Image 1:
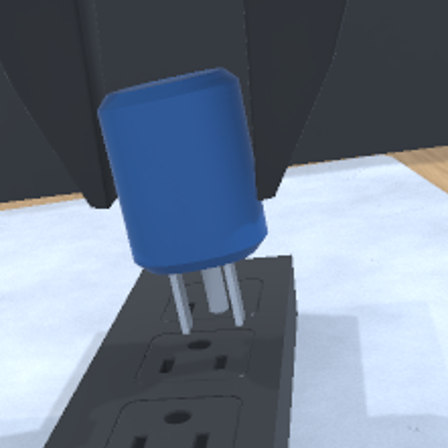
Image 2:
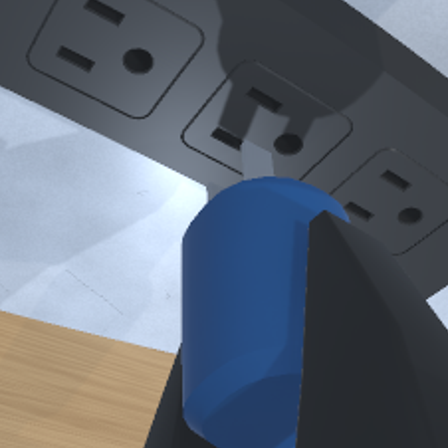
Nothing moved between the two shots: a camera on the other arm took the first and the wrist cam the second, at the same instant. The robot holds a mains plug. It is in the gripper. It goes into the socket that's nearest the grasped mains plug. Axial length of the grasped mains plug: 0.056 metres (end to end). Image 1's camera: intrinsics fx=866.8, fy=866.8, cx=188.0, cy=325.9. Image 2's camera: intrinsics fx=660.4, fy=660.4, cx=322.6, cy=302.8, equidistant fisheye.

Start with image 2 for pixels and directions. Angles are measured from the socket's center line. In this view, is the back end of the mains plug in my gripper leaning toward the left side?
No
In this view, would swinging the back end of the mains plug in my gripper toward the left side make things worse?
No
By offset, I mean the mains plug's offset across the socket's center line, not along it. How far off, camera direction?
6.1 mm too far from the camera.
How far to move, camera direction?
6.1 mm toward the camera.
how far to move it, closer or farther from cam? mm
closer, 6.1 mm
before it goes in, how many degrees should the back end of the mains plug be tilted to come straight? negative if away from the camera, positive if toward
-3°
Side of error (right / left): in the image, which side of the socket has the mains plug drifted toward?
Left
